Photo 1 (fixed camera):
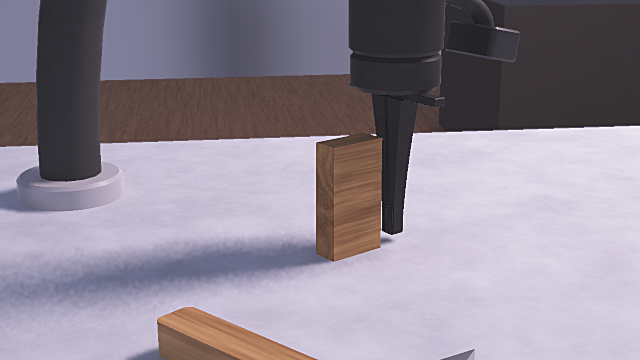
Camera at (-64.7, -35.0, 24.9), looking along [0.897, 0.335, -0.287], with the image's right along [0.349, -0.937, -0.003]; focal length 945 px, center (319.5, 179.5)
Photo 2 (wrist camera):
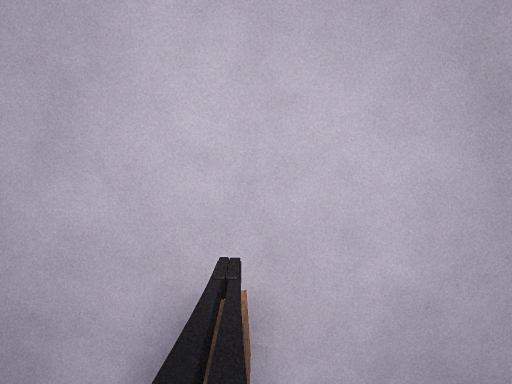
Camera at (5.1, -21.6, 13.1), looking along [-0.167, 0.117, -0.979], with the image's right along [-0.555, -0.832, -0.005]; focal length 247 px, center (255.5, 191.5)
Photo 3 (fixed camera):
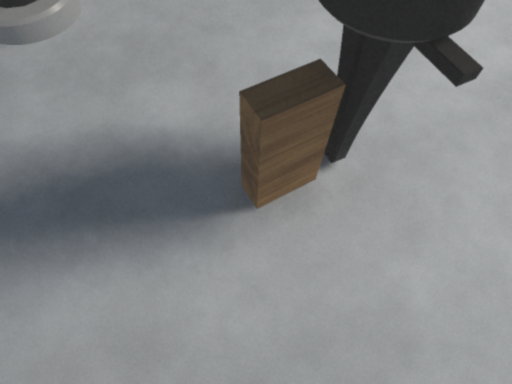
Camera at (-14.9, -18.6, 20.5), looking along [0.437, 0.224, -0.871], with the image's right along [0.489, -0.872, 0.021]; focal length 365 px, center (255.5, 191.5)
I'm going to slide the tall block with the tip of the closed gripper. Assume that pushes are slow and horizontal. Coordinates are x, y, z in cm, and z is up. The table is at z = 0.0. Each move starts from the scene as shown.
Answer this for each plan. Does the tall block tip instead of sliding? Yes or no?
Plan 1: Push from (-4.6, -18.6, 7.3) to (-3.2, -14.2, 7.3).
Yes
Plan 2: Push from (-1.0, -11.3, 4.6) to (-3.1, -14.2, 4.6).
Yes
